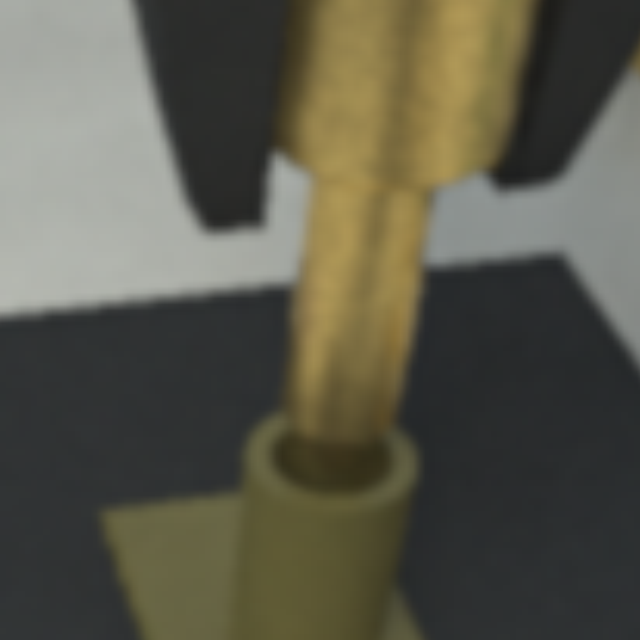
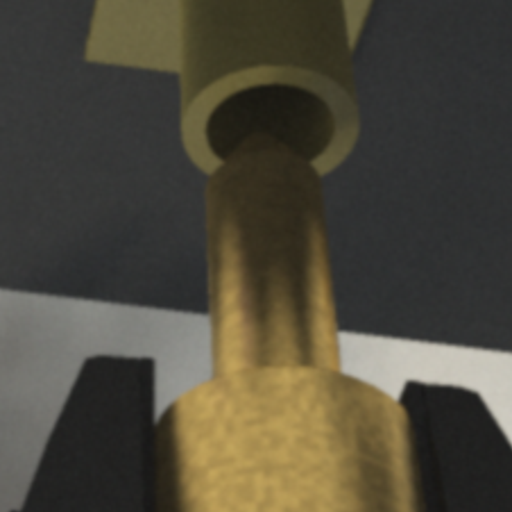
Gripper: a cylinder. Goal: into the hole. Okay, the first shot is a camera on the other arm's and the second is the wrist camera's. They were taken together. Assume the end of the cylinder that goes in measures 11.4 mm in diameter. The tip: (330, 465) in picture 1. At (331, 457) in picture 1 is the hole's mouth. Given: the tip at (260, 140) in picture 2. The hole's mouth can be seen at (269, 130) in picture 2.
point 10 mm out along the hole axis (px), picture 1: (344, 374)
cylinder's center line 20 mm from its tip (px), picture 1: (356, 291)
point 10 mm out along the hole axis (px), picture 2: (275, 203)
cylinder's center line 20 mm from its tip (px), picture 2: (270, 294)
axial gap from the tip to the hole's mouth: 0.2 mm
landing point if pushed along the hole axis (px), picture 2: (260, 139)
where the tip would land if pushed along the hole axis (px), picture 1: (330, 466)
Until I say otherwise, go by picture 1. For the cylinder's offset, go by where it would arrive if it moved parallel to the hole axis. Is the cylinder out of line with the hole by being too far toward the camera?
Yes
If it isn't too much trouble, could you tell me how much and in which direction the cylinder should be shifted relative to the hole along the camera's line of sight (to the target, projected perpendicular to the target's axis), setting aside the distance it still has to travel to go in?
1.7 mm away from the camera
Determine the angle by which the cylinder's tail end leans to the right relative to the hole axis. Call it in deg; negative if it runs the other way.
0
